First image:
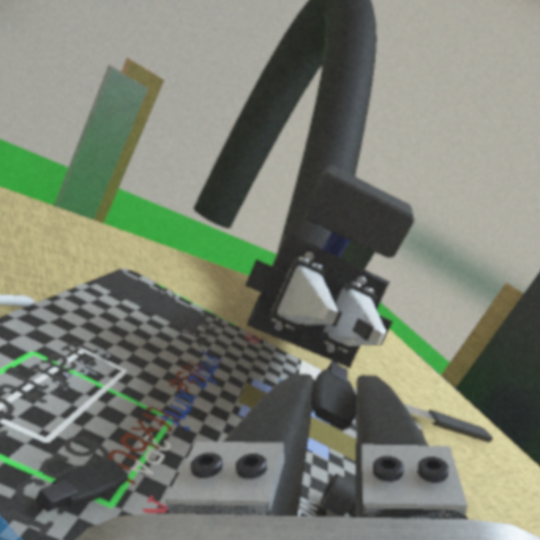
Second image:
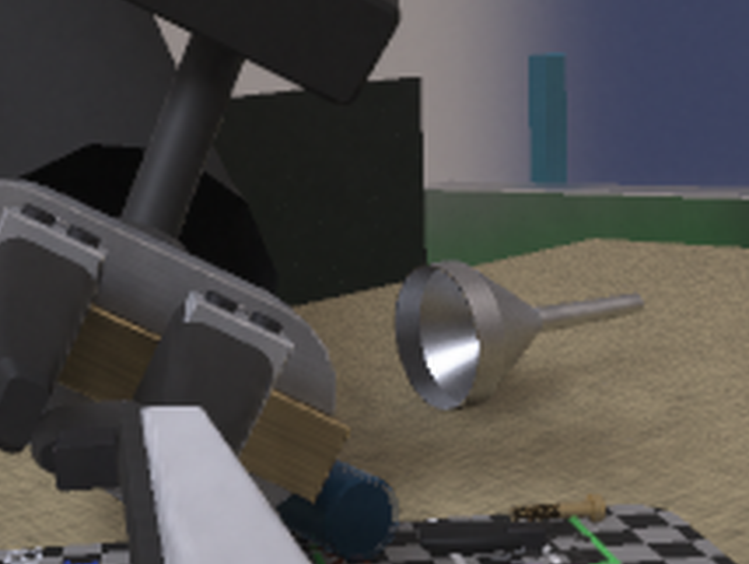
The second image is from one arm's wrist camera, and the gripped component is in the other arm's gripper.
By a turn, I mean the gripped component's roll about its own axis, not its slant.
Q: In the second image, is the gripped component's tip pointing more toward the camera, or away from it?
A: Toward

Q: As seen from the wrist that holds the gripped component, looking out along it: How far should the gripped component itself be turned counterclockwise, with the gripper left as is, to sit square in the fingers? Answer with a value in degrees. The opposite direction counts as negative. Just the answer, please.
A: +30

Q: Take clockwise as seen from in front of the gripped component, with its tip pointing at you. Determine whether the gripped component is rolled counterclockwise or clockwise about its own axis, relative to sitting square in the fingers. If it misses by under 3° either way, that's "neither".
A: Counterclockwise

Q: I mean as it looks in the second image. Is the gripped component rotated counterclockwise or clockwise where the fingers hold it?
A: Counterclockwise
